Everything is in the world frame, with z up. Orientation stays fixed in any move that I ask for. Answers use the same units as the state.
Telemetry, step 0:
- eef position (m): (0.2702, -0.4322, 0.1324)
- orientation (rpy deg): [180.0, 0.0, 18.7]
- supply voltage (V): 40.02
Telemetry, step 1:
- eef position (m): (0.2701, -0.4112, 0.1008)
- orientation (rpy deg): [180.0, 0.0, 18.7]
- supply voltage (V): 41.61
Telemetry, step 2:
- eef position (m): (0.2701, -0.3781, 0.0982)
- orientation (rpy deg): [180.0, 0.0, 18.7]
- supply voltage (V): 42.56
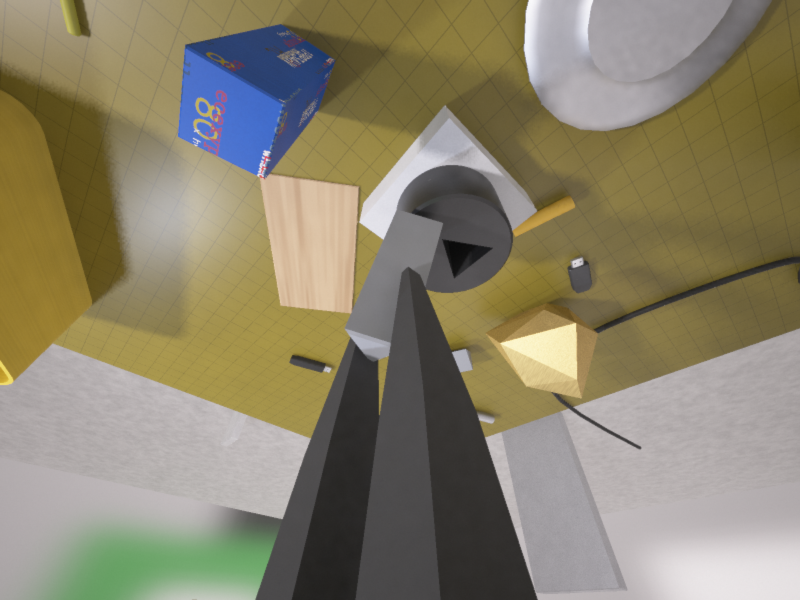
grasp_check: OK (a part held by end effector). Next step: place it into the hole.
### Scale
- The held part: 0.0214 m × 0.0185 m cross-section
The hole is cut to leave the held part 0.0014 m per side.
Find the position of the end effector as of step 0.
(0.2702, -0.4322, 0.1324)
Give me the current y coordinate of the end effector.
-0.3781 m
